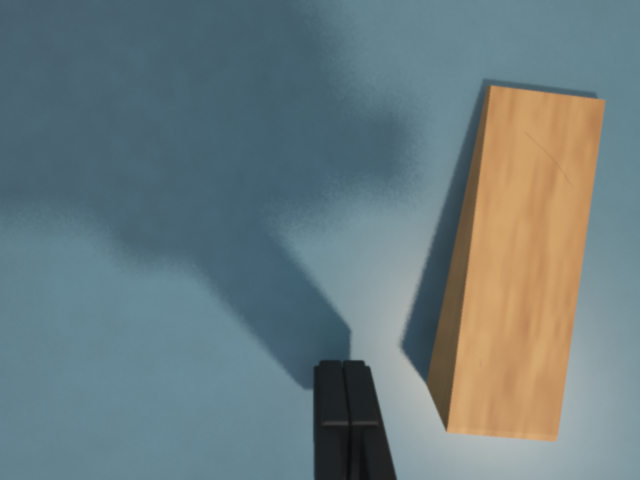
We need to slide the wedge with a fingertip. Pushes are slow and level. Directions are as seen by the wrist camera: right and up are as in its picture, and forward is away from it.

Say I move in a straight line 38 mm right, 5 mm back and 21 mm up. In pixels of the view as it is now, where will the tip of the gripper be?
(475, 326)

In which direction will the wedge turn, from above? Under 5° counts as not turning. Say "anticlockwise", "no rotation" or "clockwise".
anticlockwise

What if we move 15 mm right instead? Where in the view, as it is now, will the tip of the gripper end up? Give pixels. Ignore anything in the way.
(391, 393)
